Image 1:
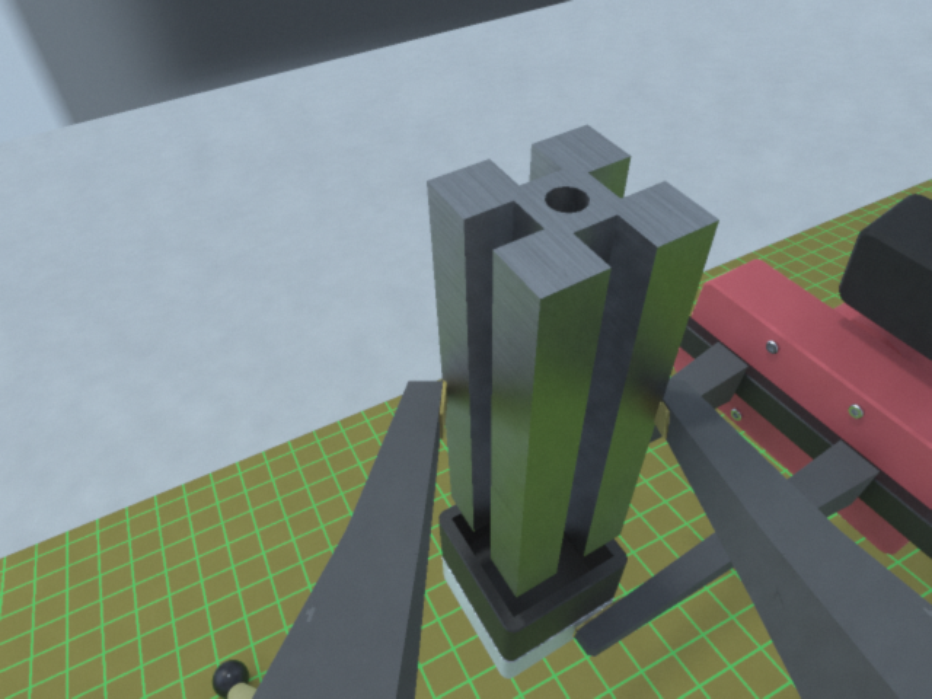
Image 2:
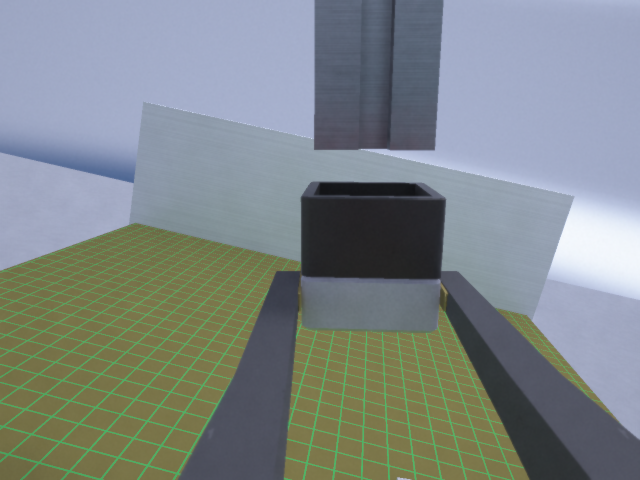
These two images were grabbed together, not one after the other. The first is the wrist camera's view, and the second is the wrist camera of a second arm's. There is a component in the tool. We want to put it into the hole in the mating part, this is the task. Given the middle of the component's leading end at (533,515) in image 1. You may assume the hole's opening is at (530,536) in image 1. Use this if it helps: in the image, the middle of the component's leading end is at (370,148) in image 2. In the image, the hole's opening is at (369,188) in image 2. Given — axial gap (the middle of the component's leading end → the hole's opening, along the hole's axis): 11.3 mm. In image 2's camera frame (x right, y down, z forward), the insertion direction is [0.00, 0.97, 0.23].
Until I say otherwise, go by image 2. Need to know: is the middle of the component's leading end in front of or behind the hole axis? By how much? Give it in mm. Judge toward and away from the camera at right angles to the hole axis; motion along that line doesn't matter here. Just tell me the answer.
0 mm
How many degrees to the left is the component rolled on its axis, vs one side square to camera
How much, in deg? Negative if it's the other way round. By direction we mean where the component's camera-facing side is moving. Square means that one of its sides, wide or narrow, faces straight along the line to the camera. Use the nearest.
-3
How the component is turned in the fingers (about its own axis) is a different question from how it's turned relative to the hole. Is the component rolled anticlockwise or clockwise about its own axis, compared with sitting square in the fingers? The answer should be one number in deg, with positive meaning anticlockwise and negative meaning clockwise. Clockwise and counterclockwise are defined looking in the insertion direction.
31
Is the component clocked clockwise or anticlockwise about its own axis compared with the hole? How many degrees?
0 deg
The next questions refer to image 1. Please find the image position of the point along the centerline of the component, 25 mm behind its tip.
(539,459)
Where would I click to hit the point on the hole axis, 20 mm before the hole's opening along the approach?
(535,497)
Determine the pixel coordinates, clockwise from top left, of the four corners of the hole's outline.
(451,518), (545,467), (614,556), (513,617)
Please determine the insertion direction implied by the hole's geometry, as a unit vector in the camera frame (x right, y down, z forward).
[0.02, 0.67, 0.74]
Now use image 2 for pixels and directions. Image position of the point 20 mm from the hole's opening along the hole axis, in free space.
(371,116)
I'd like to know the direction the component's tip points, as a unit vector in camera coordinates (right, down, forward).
[0.00, 0.98, 0.22]
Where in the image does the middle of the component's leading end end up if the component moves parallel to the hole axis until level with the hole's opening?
(369,188)
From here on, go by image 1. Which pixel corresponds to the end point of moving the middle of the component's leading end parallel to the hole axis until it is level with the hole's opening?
(531,536)
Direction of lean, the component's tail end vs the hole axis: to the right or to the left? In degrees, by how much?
0 deg
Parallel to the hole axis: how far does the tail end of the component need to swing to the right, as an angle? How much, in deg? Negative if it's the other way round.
0
